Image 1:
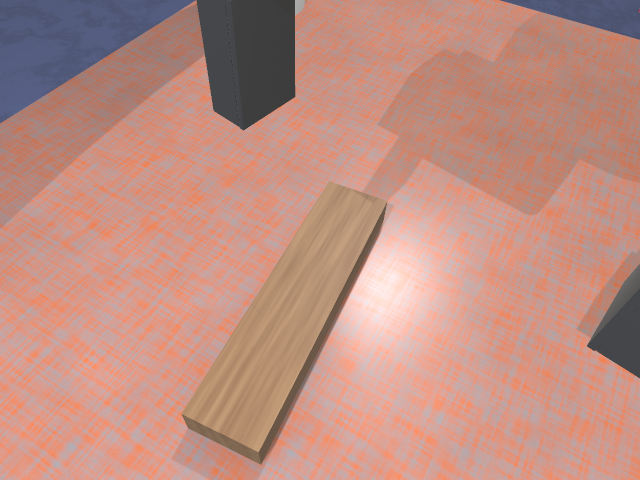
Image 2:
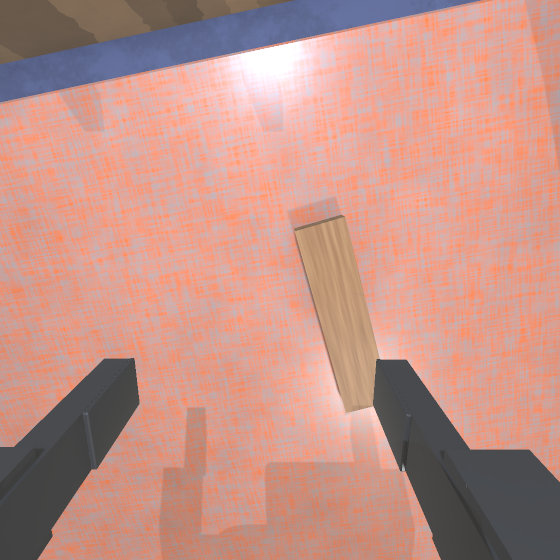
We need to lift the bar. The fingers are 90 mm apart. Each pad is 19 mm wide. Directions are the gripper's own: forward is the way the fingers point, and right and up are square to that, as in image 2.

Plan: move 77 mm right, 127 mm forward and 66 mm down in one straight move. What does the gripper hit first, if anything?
Nothing
